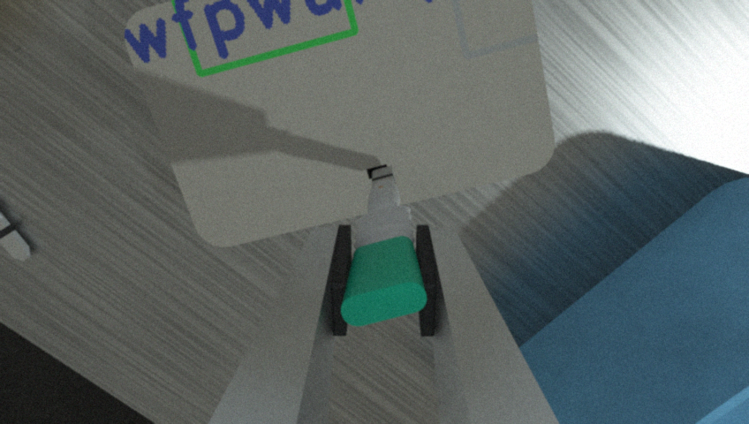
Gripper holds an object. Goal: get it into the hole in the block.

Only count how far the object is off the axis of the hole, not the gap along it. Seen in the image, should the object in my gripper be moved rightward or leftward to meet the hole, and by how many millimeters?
Leftward, 1.5 mm

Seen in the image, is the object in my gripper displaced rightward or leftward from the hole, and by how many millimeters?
Rightward, 1.5 mm

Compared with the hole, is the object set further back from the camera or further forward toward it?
Further forward

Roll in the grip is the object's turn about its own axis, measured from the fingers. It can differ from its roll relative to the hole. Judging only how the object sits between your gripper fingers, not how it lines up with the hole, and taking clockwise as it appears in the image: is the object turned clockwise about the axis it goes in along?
No
